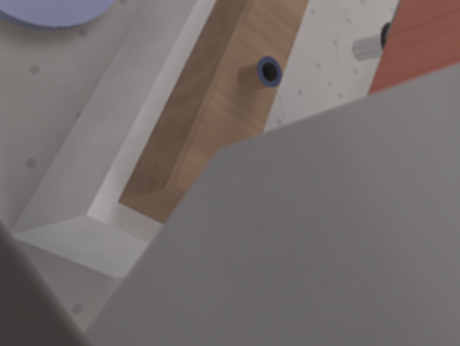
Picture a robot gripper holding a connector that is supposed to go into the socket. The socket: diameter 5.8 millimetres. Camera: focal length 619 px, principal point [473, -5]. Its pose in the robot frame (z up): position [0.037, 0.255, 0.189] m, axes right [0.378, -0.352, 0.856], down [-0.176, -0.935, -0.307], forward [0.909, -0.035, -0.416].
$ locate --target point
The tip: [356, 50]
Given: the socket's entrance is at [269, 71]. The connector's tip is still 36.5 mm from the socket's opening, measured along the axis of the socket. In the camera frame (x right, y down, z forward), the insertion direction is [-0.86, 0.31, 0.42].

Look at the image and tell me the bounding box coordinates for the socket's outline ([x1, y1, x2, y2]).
[261, 61, 277, 81]

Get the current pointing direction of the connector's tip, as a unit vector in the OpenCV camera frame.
[-0.87, 0.22, 0.44]

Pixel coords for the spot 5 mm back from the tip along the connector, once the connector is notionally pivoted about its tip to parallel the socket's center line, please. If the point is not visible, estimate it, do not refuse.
[372, 45]

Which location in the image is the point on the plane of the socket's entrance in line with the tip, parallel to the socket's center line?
[251, 87]

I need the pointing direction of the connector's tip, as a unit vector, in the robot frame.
[0.03, 0.09, -1.00]

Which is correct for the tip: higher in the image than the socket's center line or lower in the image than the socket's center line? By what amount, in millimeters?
Lower, 2.3 mm

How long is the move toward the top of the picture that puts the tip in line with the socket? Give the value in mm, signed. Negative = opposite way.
2.3

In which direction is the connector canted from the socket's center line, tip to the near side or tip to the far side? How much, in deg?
Far side, 2°

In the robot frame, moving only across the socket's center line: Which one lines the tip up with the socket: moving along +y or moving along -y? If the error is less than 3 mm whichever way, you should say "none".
none

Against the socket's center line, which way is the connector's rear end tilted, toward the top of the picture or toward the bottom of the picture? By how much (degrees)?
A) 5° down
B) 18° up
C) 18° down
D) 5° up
A

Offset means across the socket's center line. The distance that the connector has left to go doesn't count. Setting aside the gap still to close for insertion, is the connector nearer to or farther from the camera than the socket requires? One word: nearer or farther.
nearer

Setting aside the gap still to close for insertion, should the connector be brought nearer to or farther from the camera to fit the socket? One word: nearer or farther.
farther

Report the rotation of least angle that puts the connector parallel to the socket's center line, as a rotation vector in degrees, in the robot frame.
[-5, 2, 0]

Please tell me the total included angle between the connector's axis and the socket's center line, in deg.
6°
